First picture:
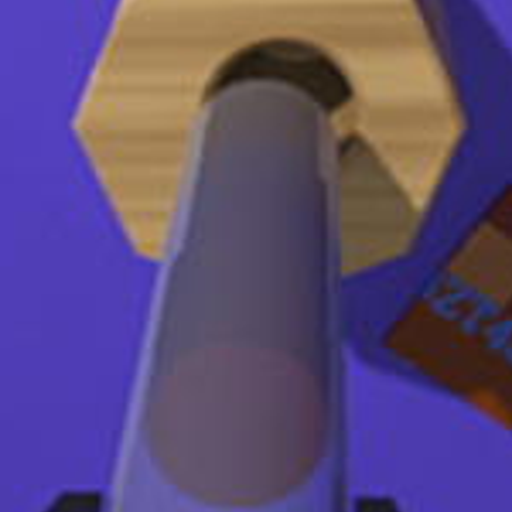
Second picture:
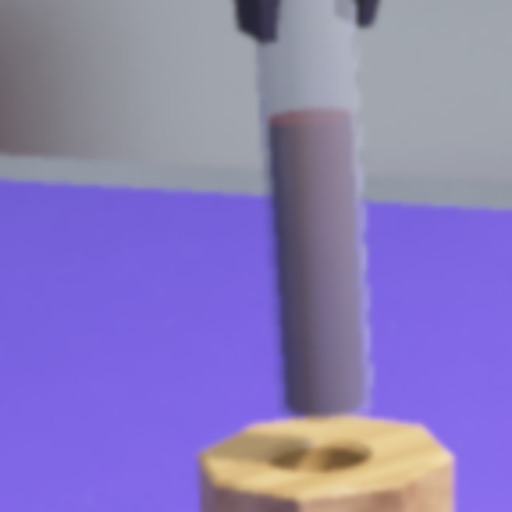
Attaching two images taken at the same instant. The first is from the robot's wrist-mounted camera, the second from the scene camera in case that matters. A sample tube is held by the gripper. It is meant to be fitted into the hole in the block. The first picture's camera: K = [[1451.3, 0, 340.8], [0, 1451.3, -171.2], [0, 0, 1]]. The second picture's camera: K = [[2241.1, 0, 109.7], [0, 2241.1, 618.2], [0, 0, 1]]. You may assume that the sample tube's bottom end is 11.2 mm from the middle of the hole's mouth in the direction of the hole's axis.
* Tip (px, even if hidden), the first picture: (262, 148)
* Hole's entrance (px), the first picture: (283, 118)
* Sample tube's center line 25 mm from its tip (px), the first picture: (255, 223)
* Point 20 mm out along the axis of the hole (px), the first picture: (277, 171)
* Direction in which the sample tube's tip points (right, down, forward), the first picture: [-0.01, -0.20, 0.98]
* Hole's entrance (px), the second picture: (318, 455)
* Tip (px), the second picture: (325, 409)
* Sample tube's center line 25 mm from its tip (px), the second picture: (319, 310)
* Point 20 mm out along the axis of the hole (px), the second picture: (314, 377)
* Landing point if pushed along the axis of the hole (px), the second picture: (326, 452)
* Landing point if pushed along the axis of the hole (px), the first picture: (266, 119)

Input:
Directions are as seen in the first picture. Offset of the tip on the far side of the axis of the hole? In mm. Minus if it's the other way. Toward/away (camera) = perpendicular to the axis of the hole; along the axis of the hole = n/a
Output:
0.5

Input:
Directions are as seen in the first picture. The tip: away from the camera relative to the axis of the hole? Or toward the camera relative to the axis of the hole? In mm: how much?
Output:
Away, 0.5 mm

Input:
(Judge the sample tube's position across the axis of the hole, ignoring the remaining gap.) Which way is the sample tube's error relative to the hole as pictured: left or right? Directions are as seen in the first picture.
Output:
Left

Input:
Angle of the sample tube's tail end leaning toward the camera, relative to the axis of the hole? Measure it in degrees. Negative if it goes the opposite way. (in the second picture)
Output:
1

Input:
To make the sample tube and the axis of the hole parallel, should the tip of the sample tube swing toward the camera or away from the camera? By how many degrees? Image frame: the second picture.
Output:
Toward, 1°
